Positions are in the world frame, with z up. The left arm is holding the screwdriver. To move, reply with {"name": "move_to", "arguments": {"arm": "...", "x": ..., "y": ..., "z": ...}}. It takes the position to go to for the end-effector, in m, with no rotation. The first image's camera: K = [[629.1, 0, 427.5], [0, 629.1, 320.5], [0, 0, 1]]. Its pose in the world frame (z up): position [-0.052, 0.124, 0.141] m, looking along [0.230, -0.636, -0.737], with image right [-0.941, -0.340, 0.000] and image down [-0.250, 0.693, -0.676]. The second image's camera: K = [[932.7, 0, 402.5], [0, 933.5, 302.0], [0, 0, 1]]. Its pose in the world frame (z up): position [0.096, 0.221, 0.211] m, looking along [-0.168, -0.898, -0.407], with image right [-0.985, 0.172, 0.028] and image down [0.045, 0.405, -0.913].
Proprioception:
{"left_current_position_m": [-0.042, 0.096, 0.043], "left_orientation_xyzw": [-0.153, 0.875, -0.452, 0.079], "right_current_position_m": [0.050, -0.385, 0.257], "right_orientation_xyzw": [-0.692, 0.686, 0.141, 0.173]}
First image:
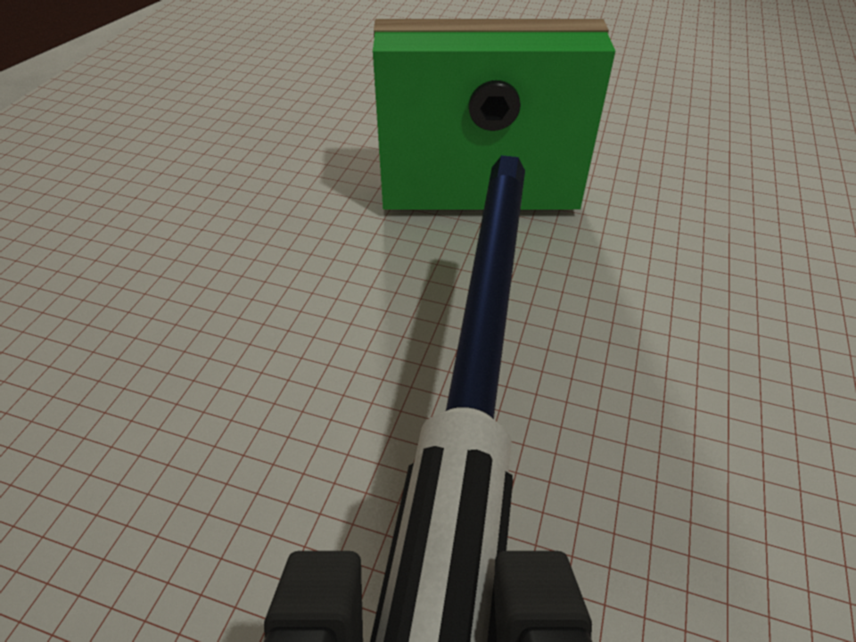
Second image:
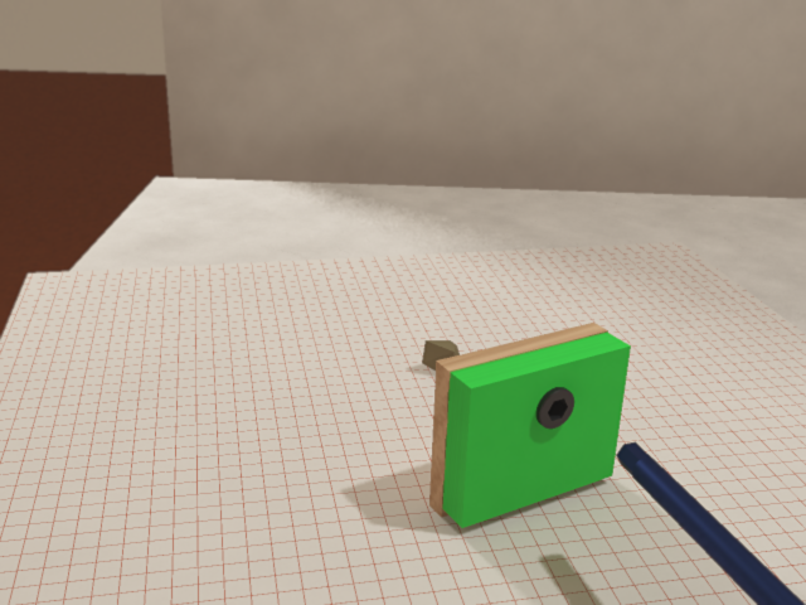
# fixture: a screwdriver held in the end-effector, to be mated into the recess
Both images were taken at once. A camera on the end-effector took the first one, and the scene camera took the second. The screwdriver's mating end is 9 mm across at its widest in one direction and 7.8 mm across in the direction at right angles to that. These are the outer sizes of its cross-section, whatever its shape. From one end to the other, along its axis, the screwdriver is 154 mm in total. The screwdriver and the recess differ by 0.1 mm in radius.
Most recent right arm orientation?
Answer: [-0.692, 0.686, 0.141, 0.173]

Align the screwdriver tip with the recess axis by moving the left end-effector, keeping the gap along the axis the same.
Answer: {"name": "move_to", "arguments": {"arm": "left", "x": -0.041, "y": 0.096, "z": 0.041}}

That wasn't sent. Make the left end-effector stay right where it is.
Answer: {"name": "move_to", "arguments": {"arm": "left", "x": -0.042, "y": 0.096, "z": 0.043}}
